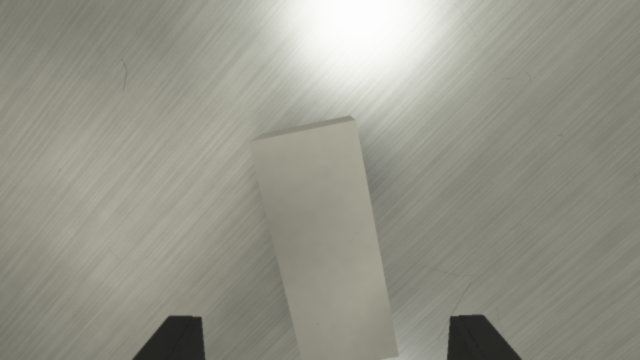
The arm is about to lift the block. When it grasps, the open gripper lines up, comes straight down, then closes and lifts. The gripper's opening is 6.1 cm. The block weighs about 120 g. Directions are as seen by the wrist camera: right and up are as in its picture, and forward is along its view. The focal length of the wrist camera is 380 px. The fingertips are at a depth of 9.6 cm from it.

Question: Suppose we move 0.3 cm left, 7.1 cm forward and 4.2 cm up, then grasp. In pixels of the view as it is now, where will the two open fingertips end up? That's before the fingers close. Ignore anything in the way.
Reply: [247, 182] and [386, 181]

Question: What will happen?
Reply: It's held firmly, and lifts cleanly.

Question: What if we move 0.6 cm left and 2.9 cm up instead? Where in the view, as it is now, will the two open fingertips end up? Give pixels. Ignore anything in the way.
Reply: [182, 238] and [423, 237]

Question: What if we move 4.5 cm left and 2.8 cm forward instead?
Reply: [93, 312] and [279, 312]

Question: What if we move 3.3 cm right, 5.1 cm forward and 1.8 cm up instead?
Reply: [329, 244] and [487, 243]

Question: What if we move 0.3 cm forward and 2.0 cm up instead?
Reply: [208, 270] and [443, 269]

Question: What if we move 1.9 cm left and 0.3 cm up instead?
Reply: [130, 338] and [371, 337]

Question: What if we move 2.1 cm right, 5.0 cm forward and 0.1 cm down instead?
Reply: [298, 296] and [457, 295]
